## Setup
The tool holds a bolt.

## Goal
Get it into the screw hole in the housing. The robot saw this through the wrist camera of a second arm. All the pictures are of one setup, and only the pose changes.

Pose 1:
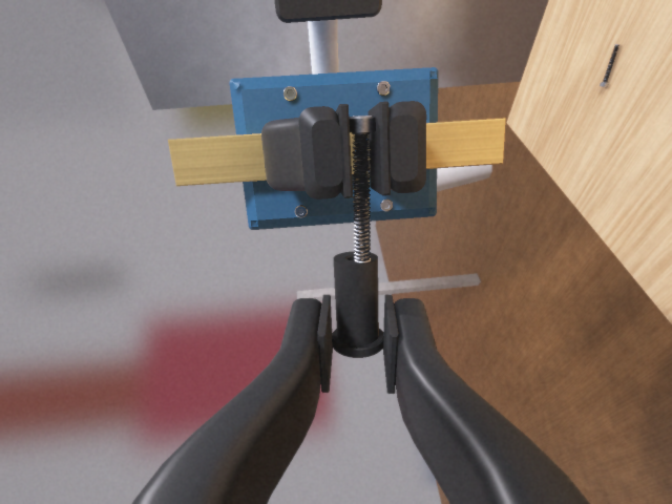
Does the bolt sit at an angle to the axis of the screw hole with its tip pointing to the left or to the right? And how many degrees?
Left, 1°
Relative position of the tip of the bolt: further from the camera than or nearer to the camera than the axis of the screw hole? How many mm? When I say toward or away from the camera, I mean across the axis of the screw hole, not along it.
Nearer, 3 mm

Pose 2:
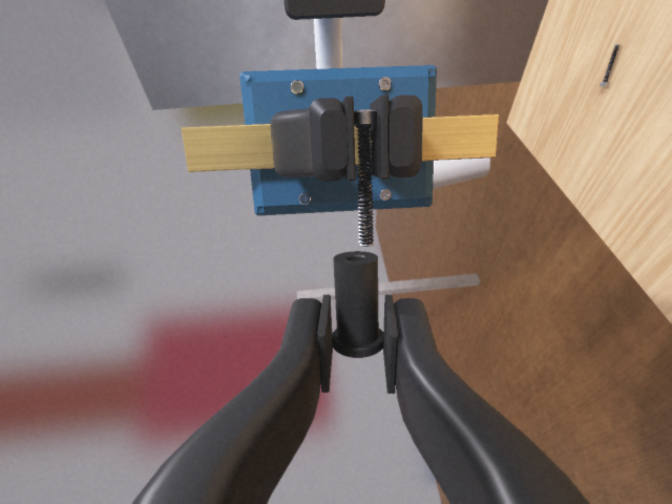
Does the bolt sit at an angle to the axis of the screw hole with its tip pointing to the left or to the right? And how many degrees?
0°
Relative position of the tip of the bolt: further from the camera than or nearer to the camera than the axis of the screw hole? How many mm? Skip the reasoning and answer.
Further, 4 mm

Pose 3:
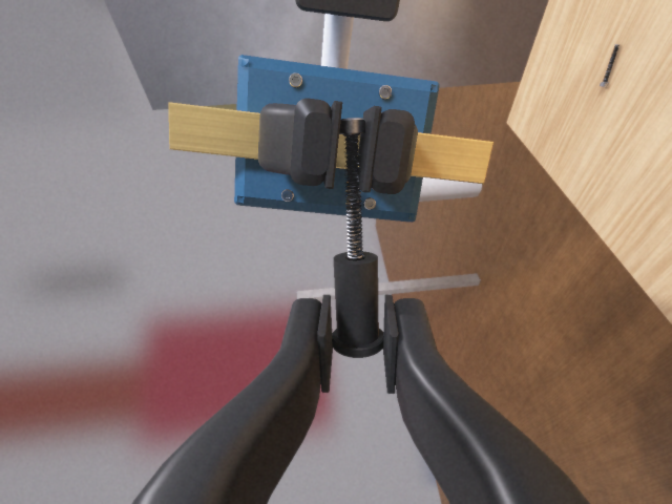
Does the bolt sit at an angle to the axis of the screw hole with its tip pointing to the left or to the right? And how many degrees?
0°
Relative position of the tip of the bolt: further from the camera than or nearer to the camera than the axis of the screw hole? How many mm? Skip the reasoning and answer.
0 mm

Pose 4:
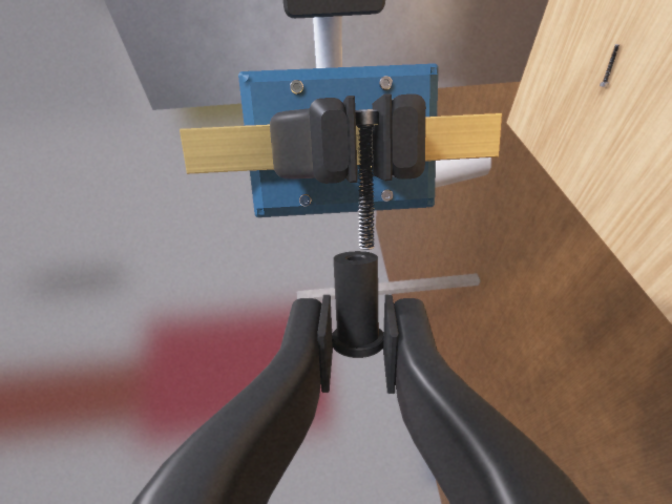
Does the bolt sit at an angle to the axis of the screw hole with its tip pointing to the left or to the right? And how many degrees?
Left, 1°
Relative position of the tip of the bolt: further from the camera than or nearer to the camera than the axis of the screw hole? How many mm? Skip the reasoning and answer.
Further, 2 mm

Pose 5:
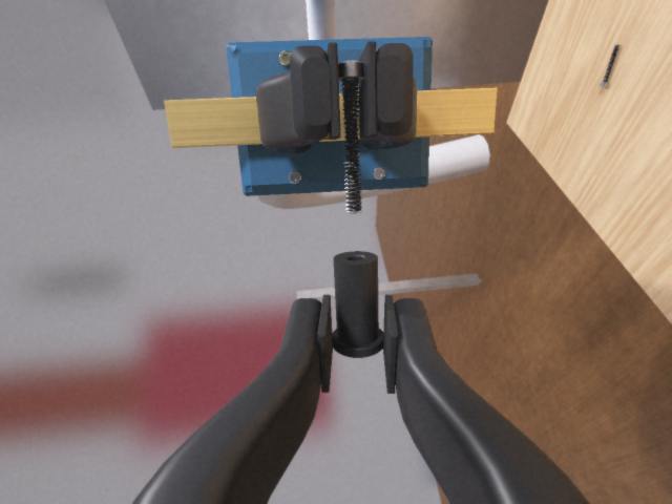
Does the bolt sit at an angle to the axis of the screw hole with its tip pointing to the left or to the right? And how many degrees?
0°
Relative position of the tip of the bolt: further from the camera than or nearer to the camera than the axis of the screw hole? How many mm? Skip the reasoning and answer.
0 mm

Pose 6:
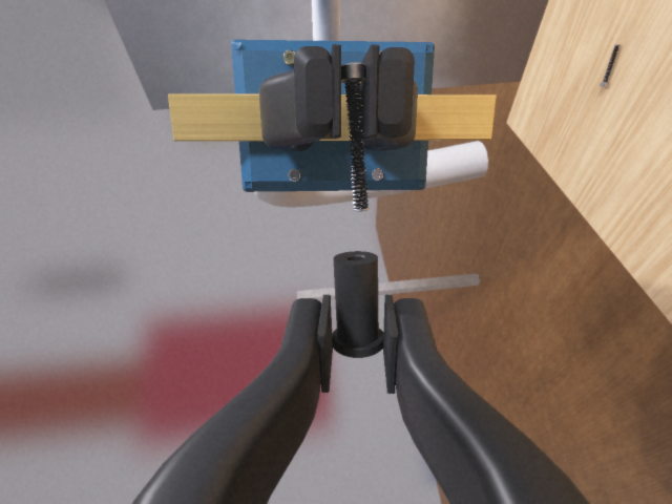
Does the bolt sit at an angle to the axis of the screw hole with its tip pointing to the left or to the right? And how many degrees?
Right, 2°
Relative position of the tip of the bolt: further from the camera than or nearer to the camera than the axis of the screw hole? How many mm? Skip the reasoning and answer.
Further, 2 mm
